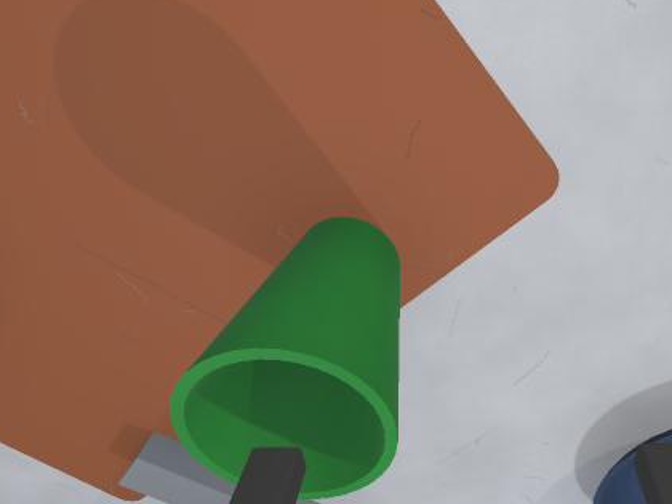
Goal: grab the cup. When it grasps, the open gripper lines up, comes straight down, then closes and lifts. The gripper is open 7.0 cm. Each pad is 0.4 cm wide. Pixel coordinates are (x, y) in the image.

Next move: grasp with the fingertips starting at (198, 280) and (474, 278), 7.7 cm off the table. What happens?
The fingers miss it, and close on air.
